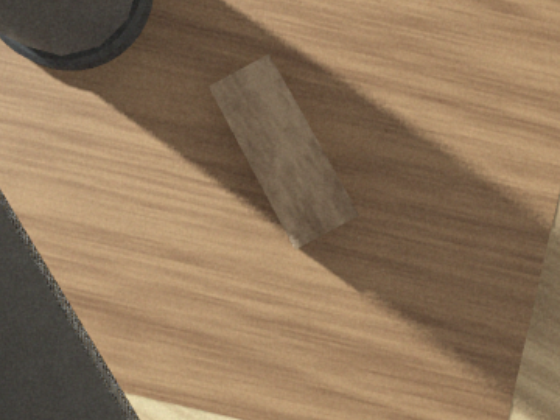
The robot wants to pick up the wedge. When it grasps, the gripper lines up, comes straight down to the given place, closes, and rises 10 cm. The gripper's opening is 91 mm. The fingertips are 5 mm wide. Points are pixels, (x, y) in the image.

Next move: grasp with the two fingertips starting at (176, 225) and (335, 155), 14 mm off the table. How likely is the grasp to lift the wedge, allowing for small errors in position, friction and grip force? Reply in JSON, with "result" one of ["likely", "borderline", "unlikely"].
{"result": "likely"}
